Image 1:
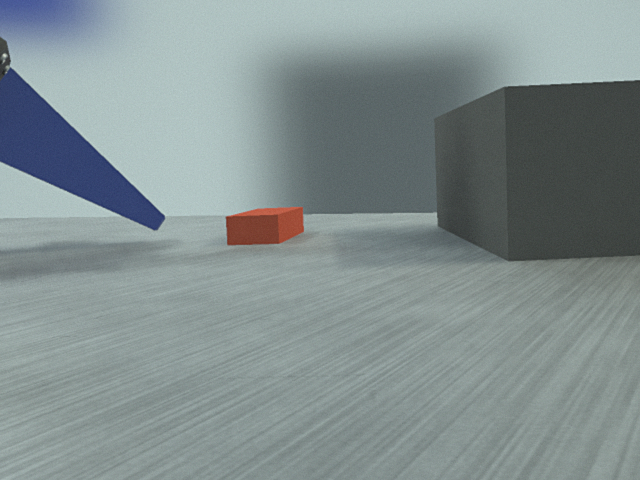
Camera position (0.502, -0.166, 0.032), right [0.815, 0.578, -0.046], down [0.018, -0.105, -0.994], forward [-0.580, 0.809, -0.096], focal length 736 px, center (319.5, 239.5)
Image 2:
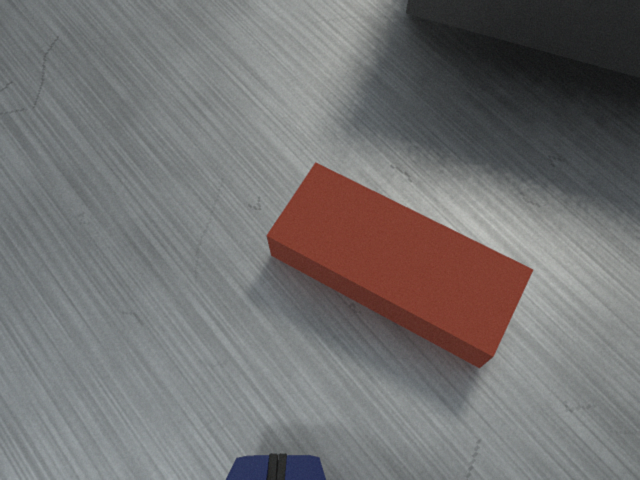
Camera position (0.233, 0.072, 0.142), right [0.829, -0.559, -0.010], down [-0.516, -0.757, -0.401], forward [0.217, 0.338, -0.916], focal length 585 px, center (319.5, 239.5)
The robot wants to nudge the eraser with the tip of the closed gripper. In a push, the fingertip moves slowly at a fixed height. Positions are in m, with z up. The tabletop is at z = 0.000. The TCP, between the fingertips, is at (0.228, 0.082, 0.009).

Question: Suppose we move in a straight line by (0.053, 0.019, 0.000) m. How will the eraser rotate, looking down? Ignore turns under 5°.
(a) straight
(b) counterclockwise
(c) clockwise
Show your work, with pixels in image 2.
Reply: The push goes from (279, 466) to (420, 265).
In image 2, it goes mostly up.
The center of mass is at (395, 262). Projected to the push's height, it's at (396, 258).
The push's line passes right of the center of mass.
Pushing up, right of the center of mass, turns it counterclockwise.
Answer: b
